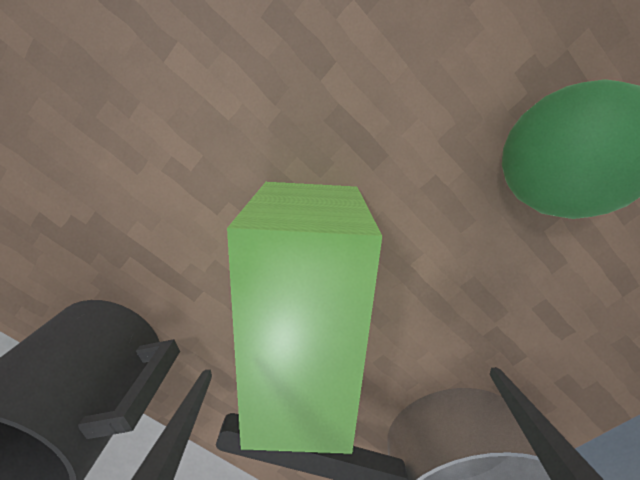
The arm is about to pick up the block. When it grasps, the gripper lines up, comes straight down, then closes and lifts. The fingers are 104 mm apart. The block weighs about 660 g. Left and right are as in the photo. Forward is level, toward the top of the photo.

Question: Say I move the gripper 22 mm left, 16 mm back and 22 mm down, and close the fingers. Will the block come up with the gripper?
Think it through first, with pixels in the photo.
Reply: Open fingertips: [184, 361] and [411, 359]
Their height above the table: 96 mm
Way in: clear.
Between the pads: nothing. They close 4 mm short of it.
Answer: No.

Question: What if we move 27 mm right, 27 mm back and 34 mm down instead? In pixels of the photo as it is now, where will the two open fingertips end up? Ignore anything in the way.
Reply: [293, 361] and [497, 360]

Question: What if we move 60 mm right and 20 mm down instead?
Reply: [364, 337] and [605, 335]

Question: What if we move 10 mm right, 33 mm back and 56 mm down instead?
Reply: [268, 341] and [447, 340]

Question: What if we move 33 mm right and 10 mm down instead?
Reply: [301, 354] and [560, 352]
